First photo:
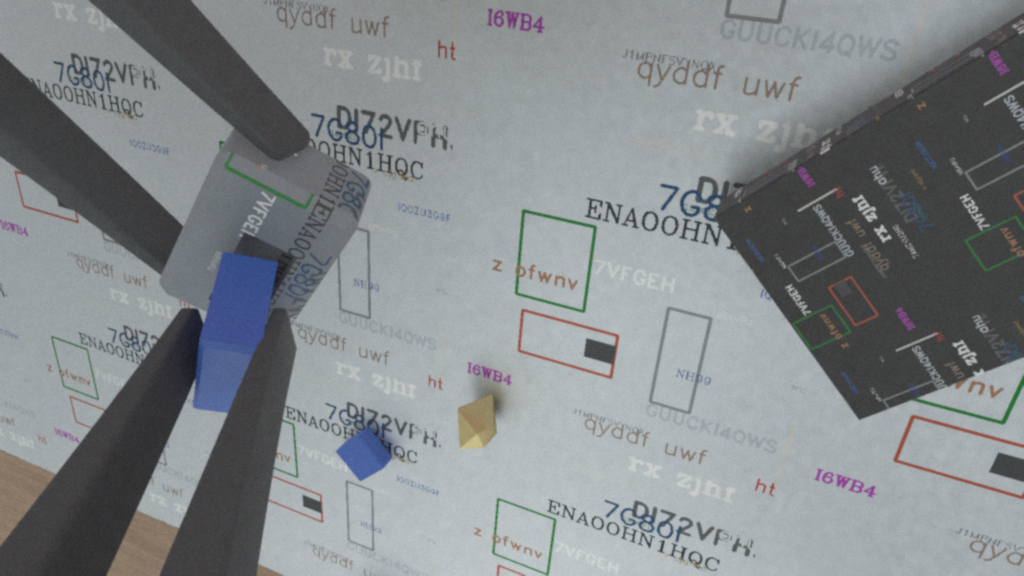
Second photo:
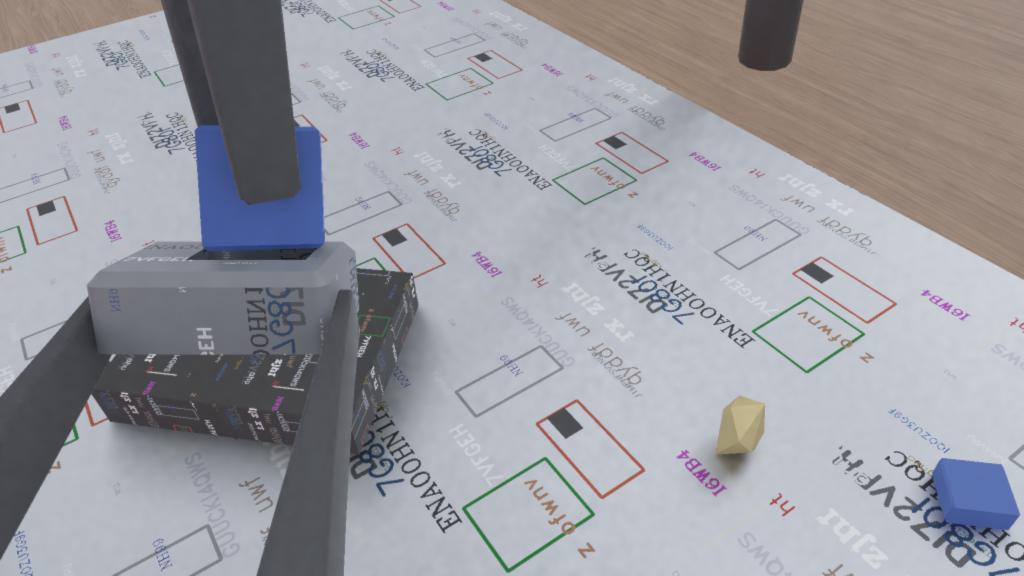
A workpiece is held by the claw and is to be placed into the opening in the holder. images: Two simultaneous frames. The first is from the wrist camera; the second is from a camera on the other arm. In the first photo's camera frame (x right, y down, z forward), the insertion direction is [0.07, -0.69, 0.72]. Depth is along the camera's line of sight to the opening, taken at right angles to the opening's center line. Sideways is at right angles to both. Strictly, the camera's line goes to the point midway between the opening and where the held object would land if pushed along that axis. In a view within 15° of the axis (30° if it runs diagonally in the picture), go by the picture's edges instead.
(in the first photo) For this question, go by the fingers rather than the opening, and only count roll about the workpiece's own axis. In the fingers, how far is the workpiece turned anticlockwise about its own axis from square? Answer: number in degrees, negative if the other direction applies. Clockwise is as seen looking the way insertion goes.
-21.0
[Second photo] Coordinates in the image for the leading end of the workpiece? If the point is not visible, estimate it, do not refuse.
[266, 247]
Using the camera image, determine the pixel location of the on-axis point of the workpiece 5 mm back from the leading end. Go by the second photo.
[265, 223]
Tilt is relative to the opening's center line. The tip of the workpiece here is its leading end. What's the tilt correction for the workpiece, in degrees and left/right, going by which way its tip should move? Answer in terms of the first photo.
8.9° right
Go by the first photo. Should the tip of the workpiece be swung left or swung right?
It should be swung right.
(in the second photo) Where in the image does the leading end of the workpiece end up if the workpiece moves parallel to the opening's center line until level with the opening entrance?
[267, 253]
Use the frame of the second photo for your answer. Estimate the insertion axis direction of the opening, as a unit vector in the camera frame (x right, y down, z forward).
[0.00, 0.96, 0.29]
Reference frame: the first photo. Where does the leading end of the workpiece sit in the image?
[245, 289]
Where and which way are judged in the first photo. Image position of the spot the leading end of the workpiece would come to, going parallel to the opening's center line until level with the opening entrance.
[247, 286]
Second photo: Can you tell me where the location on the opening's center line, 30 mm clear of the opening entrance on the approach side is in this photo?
[239, 106]
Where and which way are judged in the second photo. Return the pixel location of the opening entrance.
[254, 253]
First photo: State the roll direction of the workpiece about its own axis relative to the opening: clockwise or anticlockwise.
anticlockwise
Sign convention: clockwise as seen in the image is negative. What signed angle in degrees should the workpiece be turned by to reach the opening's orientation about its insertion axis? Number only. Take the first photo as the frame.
-13.1
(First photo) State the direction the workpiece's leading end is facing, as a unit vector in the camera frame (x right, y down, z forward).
[-0.07, -0.74, 0.66]
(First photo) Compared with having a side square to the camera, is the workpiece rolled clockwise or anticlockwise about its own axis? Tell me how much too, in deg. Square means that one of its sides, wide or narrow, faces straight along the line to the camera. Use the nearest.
2.3 degrees anticlockwise
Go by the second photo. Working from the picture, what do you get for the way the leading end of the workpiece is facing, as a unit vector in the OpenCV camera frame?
[0.01, 0.99, 0.14]
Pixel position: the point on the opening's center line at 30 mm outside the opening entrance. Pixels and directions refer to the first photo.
[200, 387]
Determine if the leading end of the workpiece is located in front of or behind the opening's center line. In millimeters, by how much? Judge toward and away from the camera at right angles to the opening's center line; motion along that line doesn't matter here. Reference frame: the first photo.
2.7 mm behind
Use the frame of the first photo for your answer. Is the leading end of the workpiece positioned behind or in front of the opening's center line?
behind
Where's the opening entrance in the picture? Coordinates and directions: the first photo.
[251, 279]
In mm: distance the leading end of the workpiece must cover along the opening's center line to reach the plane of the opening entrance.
1.1 mm
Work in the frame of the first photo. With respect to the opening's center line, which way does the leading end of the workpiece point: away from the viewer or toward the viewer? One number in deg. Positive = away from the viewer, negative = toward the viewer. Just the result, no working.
-0.1
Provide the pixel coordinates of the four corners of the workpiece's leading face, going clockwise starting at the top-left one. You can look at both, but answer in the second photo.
[208, 250], [215, 247], [320, 244], [319, 248]
